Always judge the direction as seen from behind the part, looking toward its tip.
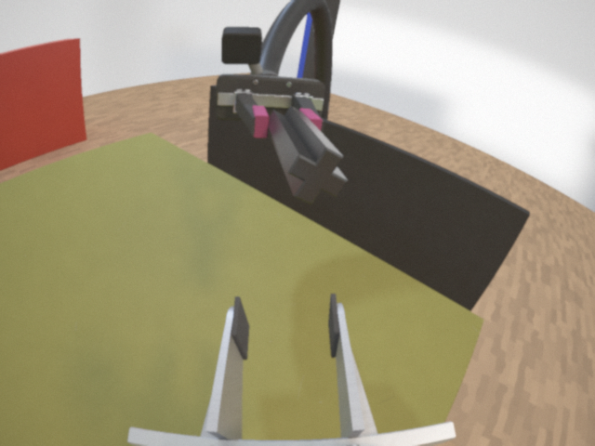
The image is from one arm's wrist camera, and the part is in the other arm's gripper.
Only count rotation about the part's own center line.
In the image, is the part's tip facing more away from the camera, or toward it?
Toward
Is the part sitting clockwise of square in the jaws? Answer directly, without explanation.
No
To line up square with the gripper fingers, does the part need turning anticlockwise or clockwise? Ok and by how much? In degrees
25.4° clockwise
